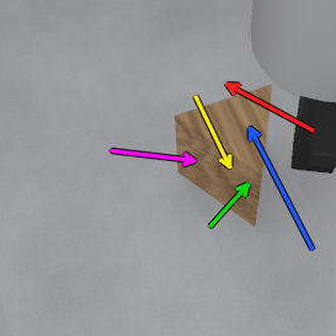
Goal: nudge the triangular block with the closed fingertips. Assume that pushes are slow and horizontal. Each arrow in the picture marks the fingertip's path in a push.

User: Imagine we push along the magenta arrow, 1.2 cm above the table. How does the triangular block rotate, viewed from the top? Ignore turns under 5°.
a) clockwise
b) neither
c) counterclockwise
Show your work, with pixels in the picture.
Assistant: The push goes from (111, 150) to (194, 160).
In the picture, it goes mostly right.
The center of mass is at (234, 153). Projected to the push's height, it's at (233, 165).
The push's line passes through the center of mass.
Pushing right, through the center of mass, slides it with almost no turn.
Answer: b
